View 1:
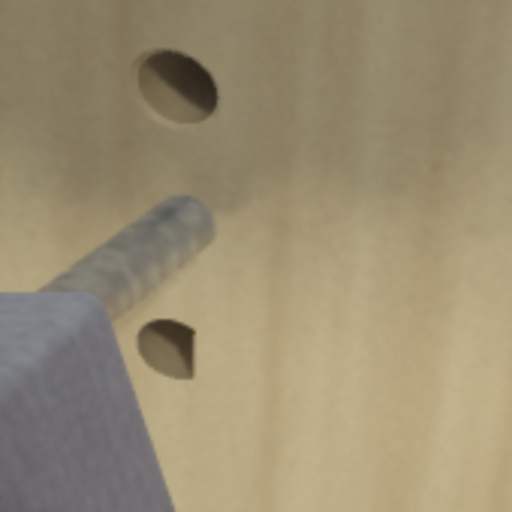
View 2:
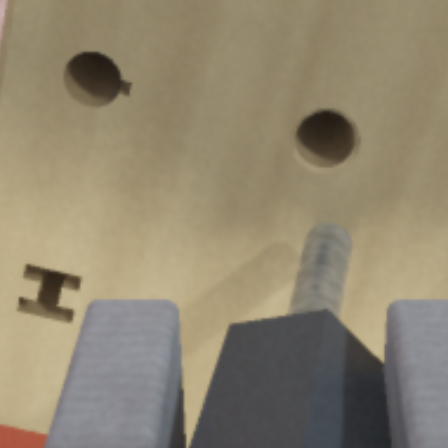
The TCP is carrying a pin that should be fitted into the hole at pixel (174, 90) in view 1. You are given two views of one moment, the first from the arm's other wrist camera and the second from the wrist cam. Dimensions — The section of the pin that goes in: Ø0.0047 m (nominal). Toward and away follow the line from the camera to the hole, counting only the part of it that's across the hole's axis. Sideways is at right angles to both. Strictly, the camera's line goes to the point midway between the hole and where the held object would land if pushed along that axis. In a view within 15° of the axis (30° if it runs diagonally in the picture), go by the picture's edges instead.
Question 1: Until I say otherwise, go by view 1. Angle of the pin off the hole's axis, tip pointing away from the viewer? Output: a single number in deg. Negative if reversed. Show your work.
If it were straight, the pin would be seen about 38° from end-on
It's seen about 44° from end-on
Its back end leans 44 - 38 = 6° away from the viewer, so its tip points toward the viewer
So: -6
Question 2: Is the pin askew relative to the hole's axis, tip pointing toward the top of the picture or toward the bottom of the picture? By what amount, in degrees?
4 degrees down
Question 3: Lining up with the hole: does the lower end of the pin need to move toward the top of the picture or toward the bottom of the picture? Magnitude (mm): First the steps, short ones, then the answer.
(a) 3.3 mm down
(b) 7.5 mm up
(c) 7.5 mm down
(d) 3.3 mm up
Tip at (188, 221), hole at (174, 90)
Gap along the axis ≈ 3.9 mm
Pushed straight in, it lands at (211, 199)
Its miss has a component of 106.4 px toward the bottom of the picture
Scale that way ≈ 14.22 px/mm
Offset = 106.4 / 14.22 = 7.5 mm
So: b
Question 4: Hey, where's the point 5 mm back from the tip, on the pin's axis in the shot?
(148, 252)
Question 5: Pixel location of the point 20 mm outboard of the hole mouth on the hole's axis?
(25, 208)
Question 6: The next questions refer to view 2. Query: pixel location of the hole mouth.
(325, 141)
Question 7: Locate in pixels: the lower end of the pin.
(328, 244)
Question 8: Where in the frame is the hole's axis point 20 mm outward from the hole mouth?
(333, 233)
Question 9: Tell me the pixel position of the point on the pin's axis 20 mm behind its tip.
(306, 353)
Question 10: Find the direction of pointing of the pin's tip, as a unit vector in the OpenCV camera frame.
[0.13, -0.50, 0.86]
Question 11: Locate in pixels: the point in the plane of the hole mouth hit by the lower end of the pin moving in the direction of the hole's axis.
(327, 226)
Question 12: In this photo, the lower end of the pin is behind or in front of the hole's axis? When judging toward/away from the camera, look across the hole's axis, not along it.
behind
